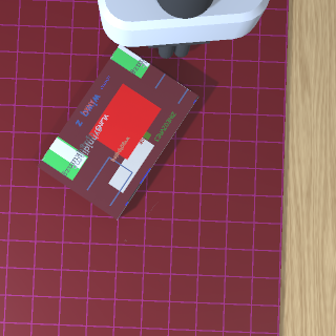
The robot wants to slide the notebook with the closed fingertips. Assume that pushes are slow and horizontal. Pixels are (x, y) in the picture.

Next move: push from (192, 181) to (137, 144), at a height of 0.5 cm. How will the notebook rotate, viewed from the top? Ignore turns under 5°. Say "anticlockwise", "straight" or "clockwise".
straight
